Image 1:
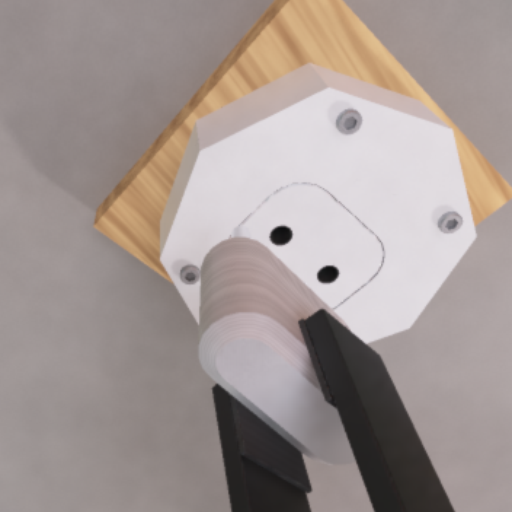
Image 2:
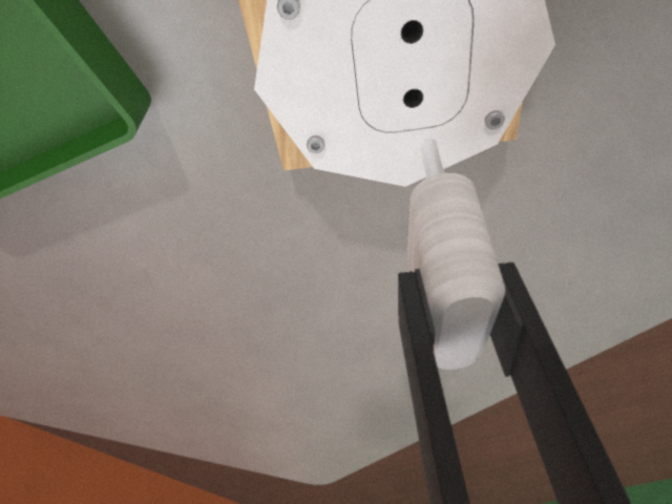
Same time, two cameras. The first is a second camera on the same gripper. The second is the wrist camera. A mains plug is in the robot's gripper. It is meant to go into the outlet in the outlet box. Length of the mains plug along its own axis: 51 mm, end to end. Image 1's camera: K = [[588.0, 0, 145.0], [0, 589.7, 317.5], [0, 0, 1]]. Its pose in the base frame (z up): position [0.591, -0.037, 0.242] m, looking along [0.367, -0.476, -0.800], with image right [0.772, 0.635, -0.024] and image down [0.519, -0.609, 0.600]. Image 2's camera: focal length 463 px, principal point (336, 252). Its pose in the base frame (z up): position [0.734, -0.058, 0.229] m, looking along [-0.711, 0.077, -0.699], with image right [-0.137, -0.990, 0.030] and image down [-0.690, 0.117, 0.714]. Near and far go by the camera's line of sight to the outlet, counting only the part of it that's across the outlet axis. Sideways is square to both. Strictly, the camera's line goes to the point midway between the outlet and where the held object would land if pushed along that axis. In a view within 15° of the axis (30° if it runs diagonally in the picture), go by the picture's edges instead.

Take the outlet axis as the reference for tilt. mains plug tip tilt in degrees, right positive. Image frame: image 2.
3
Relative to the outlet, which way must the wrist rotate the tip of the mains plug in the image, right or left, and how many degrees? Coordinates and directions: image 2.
Left, 3 degrees
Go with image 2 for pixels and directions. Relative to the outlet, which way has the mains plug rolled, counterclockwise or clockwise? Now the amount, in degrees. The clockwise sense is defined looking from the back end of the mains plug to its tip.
Clockwise, 3 deg
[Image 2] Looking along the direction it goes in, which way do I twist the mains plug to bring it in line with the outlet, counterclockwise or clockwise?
Twist it 3° counterclockwise.
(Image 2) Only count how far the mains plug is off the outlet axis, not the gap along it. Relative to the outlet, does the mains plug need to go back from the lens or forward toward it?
Forward toward the lens, 18.4 mm.
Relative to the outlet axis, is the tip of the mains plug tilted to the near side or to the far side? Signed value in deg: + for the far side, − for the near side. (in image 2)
-6
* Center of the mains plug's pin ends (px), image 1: (269, 260)
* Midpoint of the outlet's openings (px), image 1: (305, 255)
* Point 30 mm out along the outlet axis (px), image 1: (330, 322)
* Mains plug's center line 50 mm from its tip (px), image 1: (295, 402)
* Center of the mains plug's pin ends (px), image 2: (425, 171)
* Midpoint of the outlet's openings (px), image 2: (412, 67)
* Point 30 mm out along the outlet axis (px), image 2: (431, 122)
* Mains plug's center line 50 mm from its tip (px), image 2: (460, 335)
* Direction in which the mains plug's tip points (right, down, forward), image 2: [-0.03, -0.79, 0.62]
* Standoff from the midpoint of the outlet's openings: 23.1 mm
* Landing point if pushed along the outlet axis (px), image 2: (413, 127)
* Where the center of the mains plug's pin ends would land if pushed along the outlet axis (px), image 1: (256, 214)
